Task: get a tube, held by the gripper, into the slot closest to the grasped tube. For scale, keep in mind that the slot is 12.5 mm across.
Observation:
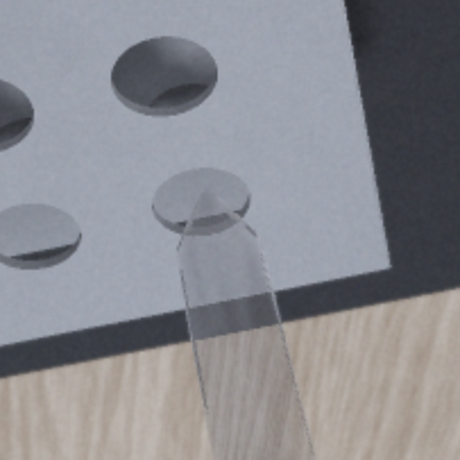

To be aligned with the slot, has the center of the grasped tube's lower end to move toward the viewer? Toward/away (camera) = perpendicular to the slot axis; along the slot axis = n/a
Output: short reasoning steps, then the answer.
Tip at [207, 199], slot at [164, 77]
Gap along the axis ≈ 17.6 mm
Pushed straight in, it lands at [192, 85]
Its miss has a component of 11.3 px away from the viewer
Scale that way ≈ 6.36 px/mm
Offset = 11.3 / 6.36 = 1.8 mm
So: yes
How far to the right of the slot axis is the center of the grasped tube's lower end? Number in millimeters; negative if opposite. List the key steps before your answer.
Tip at [207, 199], slot at [164, 77]
Gap along the axis ≈ 17.6 mm
Pushed straight in, it lands at [192, 85]
Its miss has a component of 26.6 px to the right
Scale that way ≈ 8.62 px/mm
Offset = 26.6 / 8.62 = 3.1 mm
So: 3.1
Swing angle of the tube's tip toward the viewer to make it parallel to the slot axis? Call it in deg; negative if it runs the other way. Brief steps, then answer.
Tip at [207, 199]
30 mm back along its center line: [259, 434]
If it were straight, that would be at [241, 457]
The difference has a component of 18.8 px toward the viewer
At about 6.59 px/mm, that's 18.8 / 6.59 = 2.9 mm
Its back end leans asin(2.9 / 30) = 6° that way, so its tip points away from the viewer
So: 6
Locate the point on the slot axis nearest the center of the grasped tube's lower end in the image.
[176, 191]
